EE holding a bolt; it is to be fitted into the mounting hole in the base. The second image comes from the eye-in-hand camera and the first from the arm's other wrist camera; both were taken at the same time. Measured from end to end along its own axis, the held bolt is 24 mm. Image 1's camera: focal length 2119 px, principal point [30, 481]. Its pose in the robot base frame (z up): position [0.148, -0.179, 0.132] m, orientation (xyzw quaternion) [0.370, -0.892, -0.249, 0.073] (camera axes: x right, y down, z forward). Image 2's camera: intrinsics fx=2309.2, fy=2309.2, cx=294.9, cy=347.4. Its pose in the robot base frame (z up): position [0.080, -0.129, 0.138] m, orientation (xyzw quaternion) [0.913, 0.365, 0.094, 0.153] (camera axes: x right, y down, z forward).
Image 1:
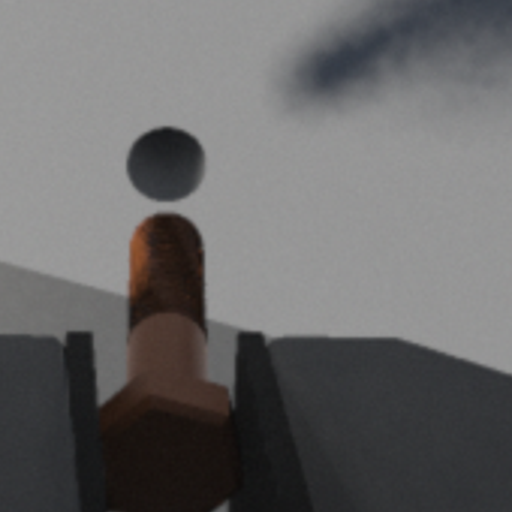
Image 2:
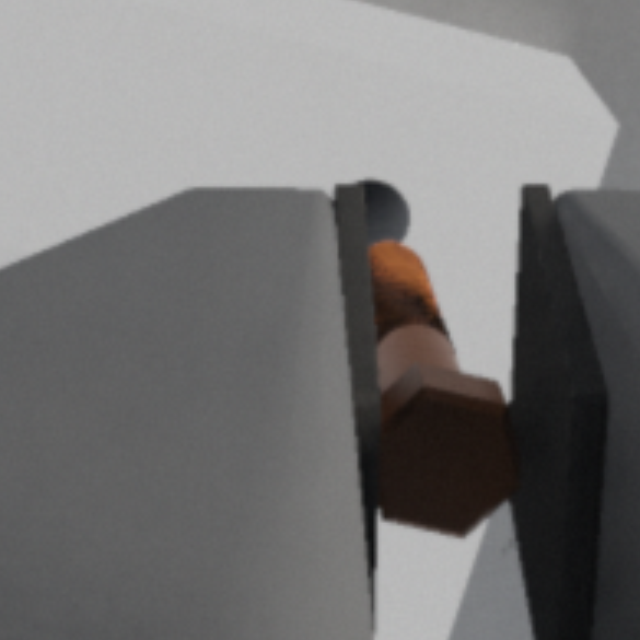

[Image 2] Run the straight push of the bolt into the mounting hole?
Yes. It's lined up and straight, so slide it straight in.
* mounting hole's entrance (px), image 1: [166, 164]
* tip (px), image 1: [166, 244]
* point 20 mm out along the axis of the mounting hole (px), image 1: [167, 313]
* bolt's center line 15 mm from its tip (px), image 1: [167, 371]
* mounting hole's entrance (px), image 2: [368, 219]
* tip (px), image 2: [387, 276]
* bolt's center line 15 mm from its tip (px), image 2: [420, 383]
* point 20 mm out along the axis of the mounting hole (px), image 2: [406, 345]
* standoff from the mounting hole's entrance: 0.0108 m
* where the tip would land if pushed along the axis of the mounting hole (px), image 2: [368, 214]
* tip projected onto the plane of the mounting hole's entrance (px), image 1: [166, 170]
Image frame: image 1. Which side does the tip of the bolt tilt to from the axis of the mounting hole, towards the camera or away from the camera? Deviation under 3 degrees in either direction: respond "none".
none
